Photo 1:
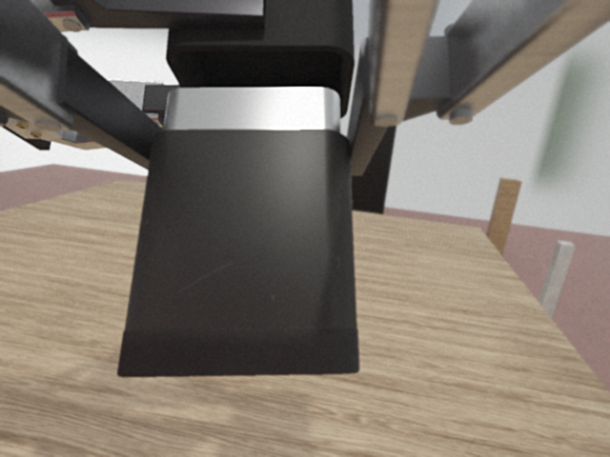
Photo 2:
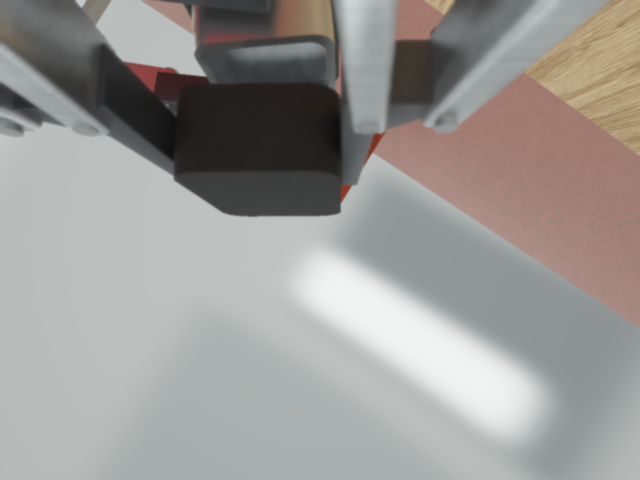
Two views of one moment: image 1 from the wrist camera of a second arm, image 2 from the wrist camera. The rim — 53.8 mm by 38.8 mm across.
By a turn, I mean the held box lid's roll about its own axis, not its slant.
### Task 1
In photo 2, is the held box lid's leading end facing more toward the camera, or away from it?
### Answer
Away
